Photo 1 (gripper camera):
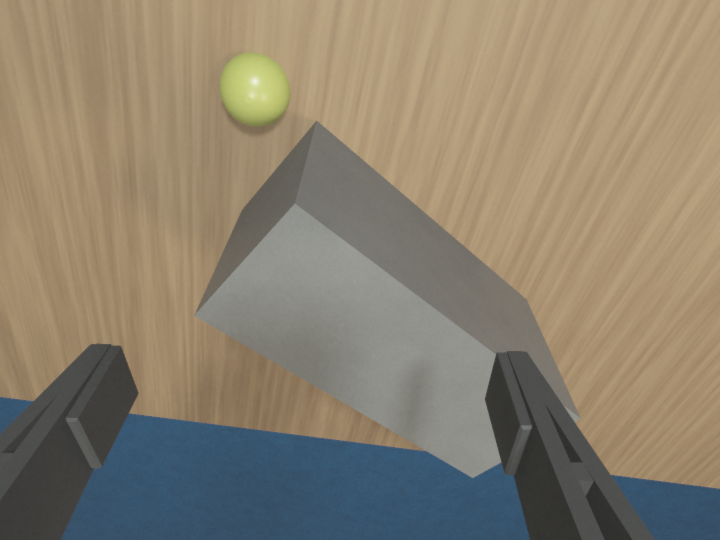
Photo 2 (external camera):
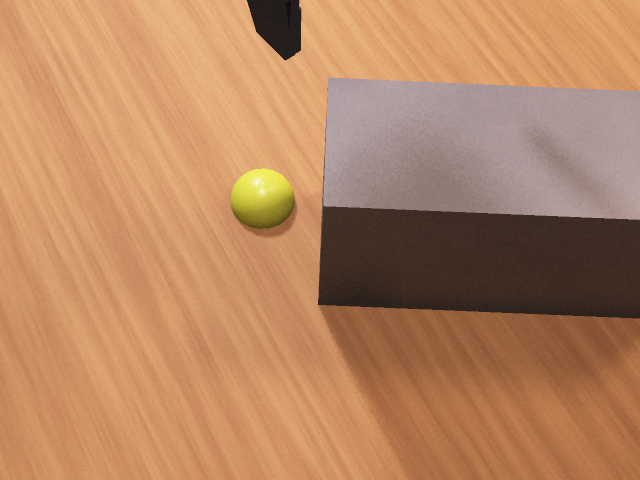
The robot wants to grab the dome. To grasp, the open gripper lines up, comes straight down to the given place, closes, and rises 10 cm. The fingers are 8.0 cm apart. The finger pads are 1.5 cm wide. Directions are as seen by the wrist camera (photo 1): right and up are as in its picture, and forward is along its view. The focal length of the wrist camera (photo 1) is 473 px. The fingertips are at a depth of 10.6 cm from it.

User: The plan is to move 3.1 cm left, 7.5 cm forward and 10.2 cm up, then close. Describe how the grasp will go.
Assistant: The fingers miss it, and close on air.

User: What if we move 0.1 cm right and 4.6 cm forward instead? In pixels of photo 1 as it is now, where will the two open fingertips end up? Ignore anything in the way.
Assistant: (205, 338) and (454, 343)
